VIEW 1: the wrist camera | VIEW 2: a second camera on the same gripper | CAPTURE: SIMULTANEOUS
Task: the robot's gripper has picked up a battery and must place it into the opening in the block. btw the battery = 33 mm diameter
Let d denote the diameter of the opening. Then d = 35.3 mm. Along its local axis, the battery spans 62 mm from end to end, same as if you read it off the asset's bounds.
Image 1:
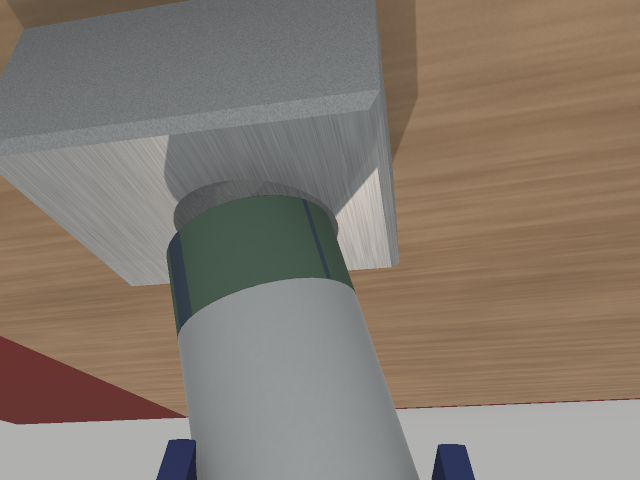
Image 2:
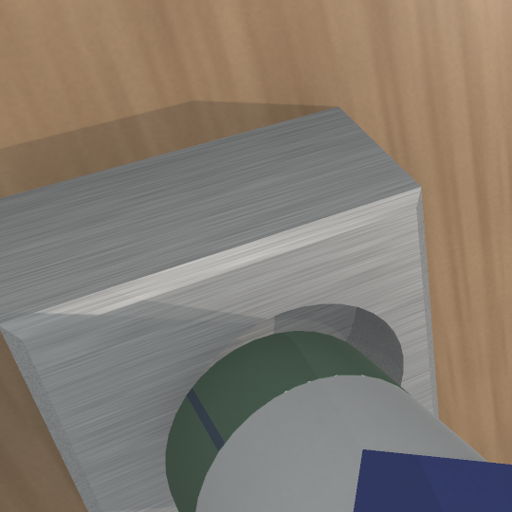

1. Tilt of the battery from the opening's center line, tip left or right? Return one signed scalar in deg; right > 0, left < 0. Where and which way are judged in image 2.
-6
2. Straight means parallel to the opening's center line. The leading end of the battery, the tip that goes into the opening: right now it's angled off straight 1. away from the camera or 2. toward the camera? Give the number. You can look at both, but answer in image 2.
1
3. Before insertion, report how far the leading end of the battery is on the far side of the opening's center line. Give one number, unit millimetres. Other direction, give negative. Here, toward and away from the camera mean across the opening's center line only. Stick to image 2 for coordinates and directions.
-1.9
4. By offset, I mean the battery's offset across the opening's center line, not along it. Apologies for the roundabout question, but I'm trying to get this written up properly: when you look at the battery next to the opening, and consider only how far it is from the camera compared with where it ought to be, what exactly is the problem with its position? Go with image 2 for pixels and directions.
It's too close to the camera
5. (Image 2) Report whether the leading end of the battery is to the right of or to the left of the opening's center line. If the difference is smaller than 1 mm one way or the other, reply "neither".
Left
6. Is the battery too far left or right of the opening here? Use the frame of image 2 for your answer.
left
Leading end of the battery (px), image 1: (251, 245)
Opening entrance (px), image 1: (257, 229)
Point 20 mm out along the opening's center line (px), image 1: (248, 316)
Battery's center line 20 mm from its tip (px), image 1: (274, 337)
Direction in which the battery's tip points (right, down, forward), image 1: [-0.27, -0.83, 0.49]
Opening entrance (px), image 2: (301, 399)
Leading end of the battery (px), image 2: (283, 438)
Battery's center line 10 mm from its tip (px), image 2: (307, 470)
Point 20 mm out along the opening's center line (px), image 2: (352, 493)
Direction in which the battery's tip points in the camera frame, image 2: [-0.50, -0.22, 0.84]
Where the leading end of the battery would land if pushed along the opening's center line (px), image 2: (268, 407)
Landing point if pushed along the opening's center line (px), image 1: (254, 216)
